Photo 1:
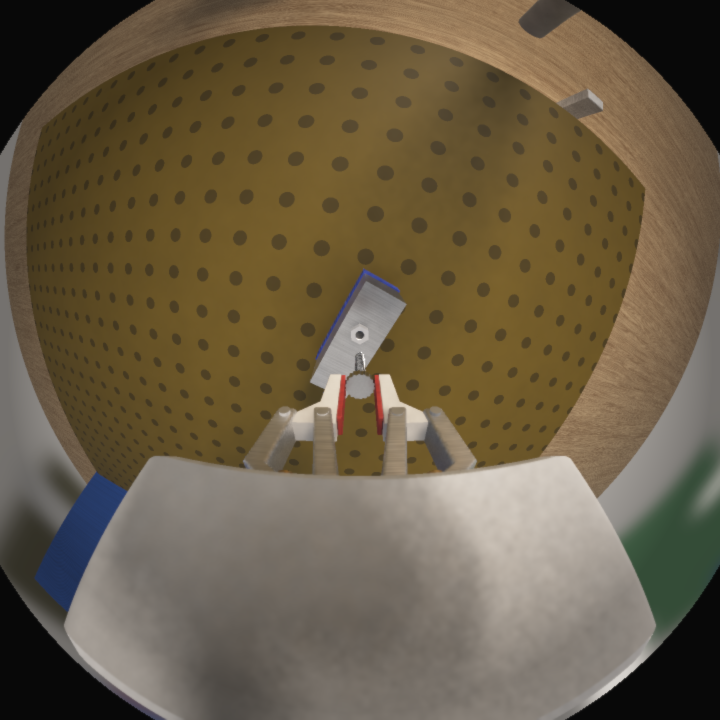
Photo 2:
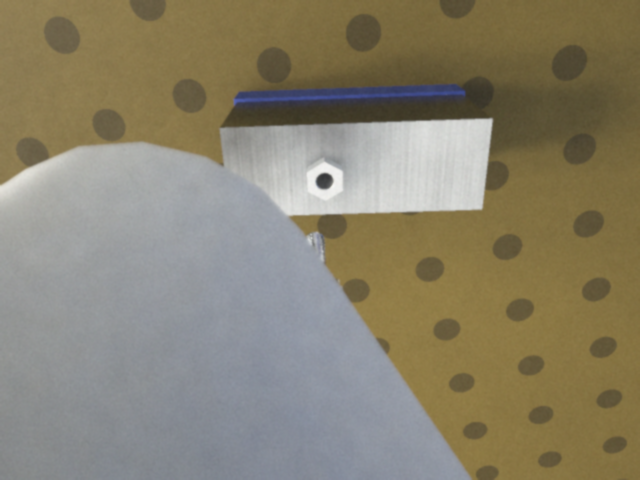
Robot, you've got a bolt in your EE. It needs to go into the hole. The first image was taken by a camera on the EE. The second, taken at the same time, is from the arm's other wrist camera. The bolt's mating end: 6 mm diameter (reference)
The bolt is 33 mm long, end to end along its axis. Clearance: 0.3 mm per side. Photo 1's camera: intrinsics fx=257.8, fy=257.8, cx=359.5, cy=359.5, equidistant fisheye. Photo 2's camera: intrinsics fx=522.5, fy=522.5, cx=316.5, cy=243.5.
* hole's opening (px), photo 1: (359, 335)
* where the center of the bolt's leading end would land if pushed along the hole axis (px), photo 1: (359, 330)
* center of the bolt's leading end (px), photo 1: (359, 356)
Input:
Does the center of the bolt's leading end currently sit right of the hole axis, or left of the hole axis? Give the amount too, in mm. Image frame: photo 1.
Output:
0 mm
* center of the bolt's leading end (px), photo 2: (314, 240)
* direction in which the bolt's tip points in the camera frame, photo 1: [0.00, -0.46, 0.89]
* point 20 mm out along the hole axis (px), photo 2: (325, 202)
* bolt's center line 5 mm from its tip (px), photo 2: (314, 248)
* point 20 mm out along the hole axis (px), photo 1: (359, 346)
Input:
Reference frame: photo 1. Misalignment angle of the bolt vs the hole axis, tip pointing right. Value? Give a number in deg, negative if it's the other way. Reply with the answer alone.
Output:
0.3
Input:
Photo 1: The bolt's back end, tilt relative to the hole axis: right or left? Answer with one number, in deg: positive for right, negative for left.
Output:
-0.3
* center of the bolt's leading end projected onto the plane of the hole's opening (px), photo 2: (315, 187)
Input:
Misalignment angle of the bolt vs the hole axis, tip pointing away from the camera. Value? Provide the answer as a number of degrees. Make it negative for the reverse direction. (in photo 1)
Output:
0.0
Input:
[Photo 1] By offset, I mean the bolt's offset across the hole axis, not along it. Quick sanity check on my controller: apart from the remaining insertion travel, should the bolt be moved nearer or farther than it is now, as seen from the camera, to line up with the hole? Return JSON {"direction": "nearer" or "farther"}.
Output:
{"direction": "farther"}
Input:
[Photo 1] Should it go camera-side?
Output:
No.
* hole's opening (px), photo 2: (325, 181)
